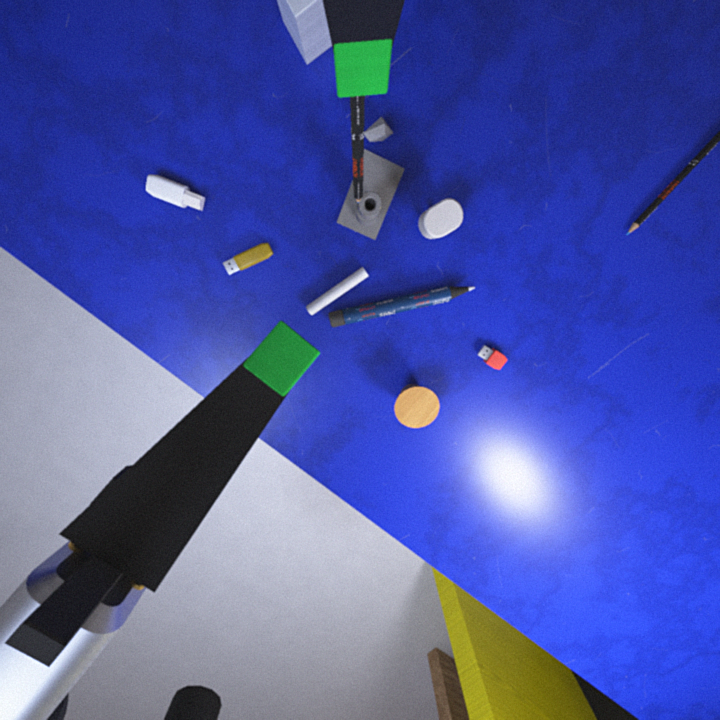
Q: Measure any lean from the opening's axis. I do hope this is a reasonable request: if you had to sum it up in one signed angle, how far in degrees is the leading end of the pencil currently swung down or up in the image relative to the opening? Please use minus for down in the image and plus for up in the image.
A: -17.5°
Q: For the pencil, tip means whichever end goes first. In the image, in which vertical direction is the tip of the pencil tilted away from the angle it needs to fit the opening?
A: Down
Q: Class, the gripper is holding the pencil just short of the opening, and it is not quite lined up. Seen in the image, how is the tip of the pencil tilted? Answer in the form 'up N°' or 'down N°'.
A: down 17.5°
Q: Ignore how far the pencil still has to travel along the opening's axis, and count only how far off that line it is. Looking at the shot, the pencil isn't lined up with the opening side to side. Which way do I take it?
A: Right
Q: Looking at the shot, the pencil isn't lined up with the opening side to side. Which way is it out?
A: Left
